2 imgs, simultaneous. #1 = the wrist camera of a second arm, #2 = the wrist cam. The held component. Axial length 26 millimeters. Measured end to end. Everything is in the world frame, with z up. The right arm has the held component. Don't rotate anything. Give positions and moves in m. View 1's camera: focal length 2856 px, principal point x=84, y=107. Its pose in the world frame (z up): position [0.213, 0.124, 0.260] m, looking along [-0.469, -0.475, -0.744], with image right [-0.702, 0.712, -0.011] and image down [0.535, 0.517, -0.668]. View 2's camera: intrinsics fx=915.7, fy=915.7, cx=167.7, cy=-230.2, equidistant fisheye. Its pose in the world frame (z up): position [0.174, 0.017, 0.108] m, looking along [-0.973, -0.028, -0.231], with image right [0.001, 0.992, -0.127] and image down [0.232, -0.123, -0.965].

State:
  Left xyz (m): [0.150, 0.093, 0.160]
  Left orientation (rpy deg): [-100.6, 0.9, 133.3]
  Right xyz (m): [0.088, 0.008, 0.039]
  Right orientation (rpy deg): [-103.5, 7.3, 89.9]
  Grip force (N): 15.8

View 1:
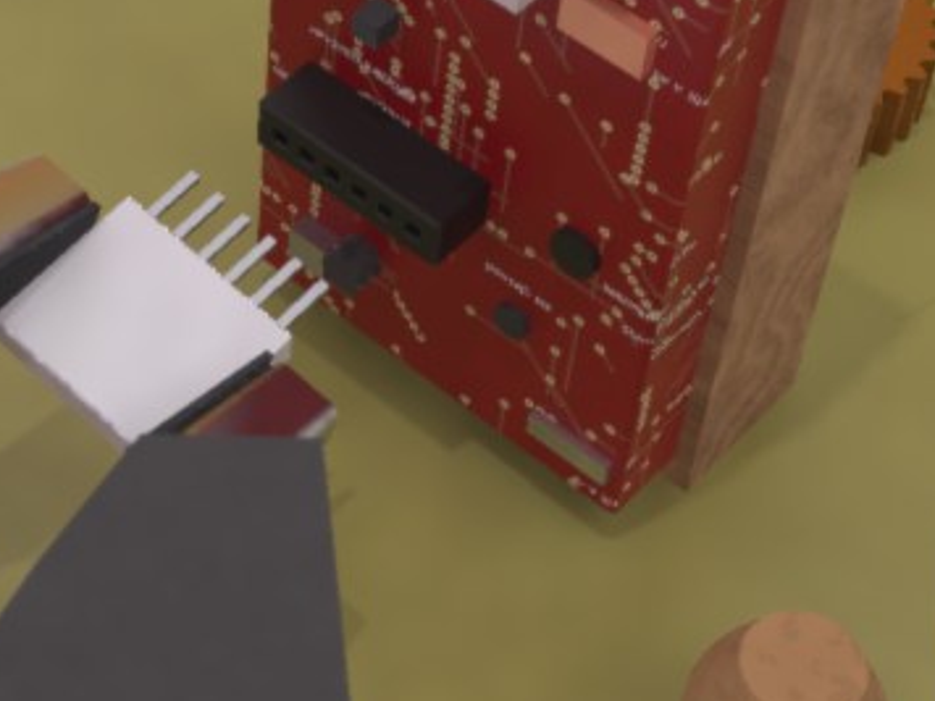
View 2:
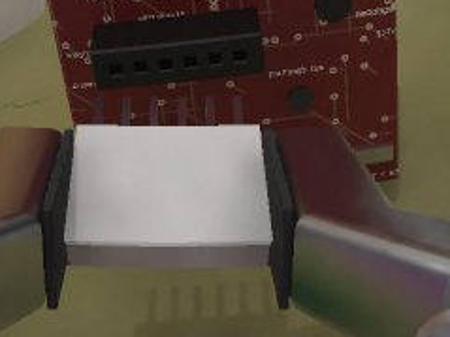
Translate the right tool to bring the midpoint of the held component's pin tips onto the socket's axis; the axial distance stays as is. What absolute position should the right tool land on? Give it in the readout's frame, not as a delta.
[0.088, 0.009, 0.037]
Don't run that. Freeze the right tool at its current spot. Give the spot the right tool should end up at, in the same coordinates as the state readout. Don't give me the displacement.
[0.088, 0.008, 0.039]
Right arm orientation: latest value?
[-103.5, 7.3, 89.9]
